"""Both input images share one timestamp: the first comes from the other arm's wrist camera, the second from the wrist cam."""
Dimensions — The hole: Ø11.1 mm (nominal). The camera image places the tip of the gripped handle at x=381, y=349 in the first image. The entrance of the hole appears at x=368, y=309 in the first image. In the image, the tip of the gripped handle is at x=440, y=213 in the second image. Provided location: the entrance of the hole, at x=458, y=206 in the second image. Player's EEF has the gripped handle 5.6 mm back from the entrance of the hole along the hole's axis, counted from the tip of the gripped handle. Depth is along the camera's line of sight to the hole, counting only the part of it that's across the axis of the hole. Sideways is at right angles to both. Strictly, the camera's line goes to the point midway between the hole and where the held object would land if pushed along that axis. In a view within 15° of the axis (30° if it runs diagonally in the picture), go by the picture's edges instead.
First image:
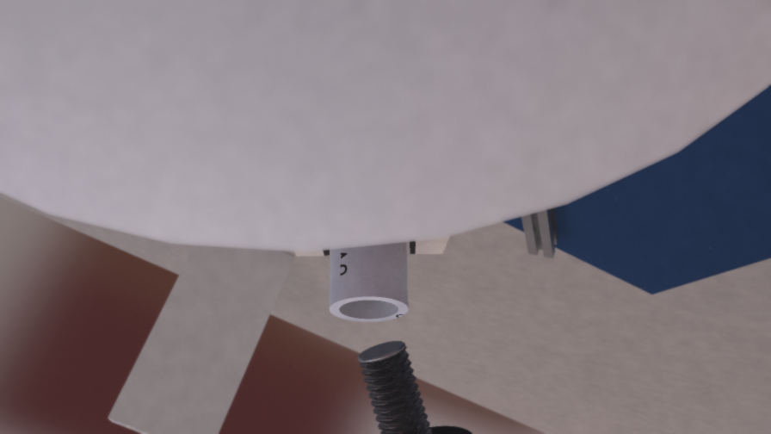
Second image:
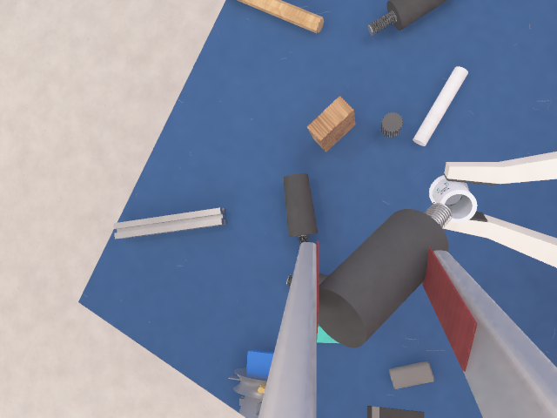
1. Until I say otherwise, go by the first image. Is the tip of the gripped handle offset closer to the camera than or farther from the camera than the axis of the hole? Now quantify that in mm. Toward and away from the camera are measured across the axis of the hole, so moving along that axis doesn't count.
7.4 mm farther
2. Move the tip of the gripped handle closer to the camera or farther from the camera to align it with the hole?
Closer
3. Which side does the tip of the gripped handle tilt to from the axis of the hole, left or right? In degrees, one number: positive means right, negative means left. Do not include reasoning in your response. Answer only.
-16
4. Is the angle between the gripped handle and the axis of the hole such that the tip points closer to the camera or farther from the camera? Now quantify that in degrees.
30° closer
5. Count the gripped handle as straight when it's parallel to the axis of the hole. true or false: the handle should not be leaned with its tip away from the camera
false
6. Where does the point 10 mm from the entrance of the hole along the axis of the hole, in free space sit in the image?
x=368, y=362
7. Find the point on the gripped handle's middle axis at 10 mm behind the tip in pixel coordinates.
x=395, y=398
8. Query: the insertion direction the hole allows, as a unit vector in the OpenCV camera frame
[-0.01, -0.90, 0.43]
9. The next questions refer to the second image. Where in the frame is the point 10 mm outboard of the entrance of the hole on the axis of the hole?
x=462, y=213
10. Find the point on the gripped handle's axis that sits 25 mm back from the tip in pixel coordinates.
x=411, y=242
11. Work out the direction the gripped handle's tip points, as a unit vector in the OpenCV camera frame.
[0.69, -0.44, 0.58]
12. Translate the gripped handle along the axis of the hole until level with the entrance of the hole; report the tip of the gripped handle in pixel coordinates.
x=438, y=209
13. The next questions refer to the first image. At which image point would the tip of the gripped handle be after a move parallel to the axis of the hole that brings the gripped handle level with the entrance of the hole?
x=380, y=321
